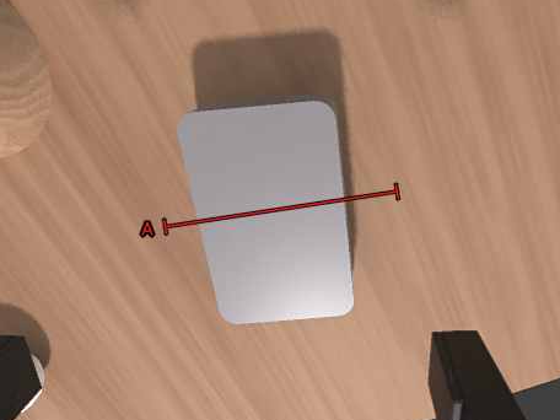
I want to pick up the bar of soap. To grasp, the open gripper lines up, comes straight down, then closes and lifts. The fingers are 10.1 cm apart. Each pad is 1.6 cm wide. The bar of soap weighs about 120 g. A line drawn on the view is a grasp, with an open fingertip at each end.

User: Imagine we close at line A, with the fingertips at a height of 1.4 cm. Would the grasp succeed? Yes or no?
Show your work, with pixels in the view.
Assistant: Open fingertips: [165, 226] and [397, 191]
Way in: clear.
The fingers overlap it by 1.3 cm from their tips.
Width at the pads: 5.9 cm
Once gripped, the pads press on it head-on.
Weight: about 120 g
Center of mass: [277, 212], 0.2 cm horizontally from the middle of where it's gripped
The pads can hold that.
Answer: Yes
